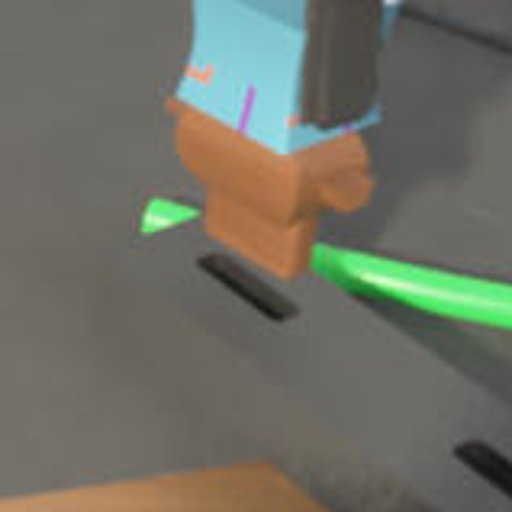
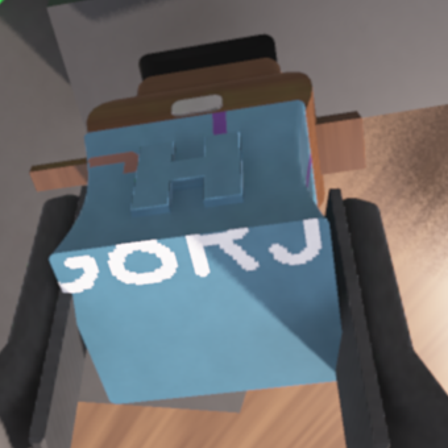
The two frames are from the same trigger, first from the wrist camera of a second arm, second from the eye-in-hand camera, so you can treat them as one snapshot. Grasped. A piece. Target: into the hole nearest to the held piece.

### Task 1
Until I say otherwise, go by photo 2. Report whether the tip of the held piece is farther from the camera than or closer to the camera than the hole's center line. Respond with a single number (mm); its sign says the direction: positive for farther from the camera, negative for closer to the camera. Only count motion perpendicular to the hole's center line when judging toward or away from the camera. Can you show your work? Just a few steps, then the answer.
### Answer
Photo 2: tip at [210, 84], hole at [207, 63]
Photo 1: tip at [255, 250], hole at [247, 286]
Let g be the gap along the axis, d the offset away from photo 2's camera, and s the offset to the right in photo 2
s ≈ 0.0 mm
In photo 2 it looks 3.1 mm out along the axis: 0.46 g + 0.89 d = 3.1
In photo 1 it looks 5.8 mm out along the axis: 0.84 g - 0.38 d - 0.39 s = 5.8
Solving: g = 6.9 mm, d = -0.1 mm
Final answer: -0.1
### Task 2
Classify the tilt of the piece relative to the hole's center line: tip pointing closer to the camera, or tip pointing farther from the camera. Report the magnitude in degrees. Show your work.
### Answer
Tip at [210, 84]
30 mm back along its center line: [208, 225]
If it were straight, that would be at [224, 223]
The difference has a component of 0.8 px farther from the camera
At about 7.32 px/mm, that's 0.8 / 7.32 = 0.1 mm
Its back end leans asin(0.1 / 30) = 0° that way
Final answer: 0 degrees
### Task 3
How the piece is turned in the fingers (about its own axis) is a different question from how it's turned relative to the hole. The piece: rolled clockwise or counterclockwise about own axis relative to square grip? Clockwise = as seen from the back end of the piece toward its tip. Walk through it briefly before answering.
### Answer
Across its tip, its midline runs from [144, 95] to [277, 74]
Square in the fingers, that would run from [142, 84] to [278, 85]
So it's rolled about 11° counterclockwise
Final answer: counterclockwise
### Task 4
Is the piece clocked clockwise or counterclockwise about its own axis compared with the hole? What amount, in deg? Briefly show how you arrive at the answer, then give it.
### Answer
Across its tip, its midline runs from [144, 95] to [277, 74]
Matched to the hole, that would run from [144, 94] to [277, 75]
So it's rolled about 1° counterclockwise
Final answer: 1 degree counterclockwise
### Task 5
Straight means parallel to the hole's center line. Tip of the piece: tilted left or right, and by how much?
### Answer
Right by 3°
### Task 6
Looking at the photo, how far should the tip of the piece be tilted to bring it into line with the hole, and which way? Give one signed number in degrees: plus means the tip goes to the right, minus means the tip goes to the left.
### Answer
-3°
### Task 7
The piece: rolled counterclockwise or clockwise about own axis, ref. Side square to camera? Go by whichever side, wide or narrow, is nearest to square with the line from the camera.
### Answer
counterclockwise
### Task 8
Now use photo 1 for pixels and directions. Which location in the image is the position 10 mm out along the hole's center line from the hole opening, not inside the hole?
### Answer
[257, 233]
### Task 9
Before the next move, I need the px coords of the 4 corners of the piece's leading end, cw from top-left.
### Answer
[201, 229], [226, 220], [310, 270], [285, 281]
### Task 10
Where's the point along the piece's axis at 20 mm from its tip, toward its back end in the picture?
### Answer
[272, 135]
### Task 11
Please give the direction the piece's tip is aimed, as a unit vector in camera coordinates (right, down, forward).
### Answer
[-0.03, 0.78, 0.63]
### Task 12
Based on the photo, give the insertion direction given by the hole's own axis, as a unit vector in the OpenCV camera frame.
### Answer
[-0.06, 0.75, 0.66]
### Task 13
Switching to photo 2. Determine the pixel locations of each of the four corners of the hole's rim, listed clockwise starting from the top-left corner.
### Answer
[135, 55], [273, 31], [278, 70], [145, 92]
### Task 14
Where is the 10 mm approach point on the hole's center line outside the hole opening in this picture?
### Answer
[211, 96]
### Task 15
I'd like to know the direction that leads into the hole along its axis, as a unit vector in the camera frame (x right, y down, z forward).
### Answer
[-0.03, -0.55, 0.83]
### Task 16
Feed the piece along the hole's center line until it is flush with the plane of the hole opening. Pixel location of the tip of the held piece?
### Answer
[208, 62]
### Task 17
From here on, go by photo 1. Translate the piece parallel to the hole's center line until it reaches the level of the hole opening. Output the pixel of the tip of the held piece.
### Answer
[247, 286]
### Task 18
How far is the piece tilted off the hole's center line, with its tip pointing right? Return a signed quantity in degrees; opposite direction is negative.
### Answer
2
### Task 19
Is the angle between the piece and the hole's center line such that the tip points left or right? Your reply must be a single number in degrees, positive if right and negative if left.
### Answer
2
